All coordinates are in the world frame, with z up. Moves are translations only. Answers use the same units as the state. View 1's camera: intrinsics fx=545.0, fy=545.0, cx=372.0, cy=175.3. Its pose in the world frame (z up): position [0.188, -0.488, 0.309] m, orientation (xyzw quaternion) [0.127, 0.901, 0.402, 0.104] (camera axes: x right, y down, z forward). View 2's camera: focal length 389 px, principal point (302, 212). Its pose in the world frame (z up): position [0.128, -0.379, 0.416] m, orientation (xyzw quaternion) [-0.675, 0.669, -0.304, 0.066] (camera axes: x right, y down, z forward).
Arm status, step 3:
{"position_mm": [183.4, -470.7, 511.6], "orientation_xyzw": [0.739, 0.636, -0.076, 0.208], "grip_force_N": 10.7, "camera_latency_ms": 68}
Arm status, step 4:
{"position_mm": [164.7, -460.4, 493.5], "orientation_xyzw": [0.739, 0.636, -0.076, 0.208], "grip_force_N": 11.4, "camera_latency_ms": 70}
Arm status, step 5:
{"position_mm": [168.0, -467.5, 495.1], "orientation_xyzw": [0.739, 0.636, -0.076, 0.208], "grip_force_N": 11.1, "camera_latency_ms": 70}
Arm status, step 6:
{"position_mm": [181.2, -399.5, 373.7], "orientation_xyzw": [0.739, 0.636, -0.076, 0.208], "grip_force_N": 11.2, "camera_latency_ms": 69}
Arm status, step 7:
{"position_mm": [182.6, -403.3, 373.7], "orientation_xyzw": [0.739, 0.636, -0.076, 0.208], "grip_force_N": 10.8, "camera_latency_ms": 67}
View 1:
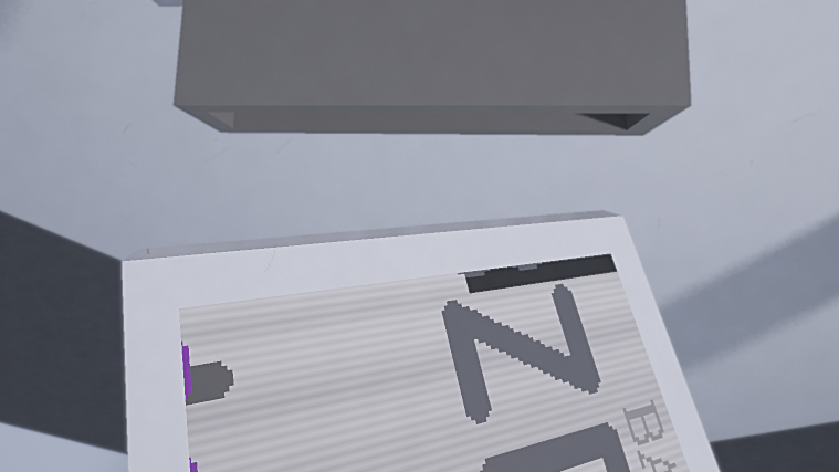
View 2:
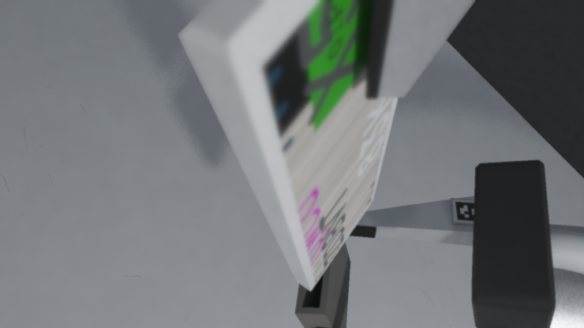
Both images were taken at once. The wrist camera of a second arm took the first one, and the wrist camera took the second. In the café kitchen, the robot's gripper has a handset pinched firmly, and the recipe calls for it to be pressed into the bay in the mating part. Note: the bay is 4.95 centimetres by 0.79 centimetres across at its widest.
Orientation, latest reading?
[0.739, 0.636, -0.076, 0.208]

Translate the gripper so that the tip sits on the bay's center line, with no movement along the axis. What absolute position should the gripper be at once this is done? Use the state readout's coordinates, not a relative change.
[184.2, -393.8, 367.6]

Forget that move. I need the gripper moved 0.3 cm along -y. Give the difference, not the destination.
[0.0, -3.0, 0.0]

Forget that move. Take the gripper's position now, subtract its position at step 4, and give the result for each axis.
[17.9, 57.1, -119.8]
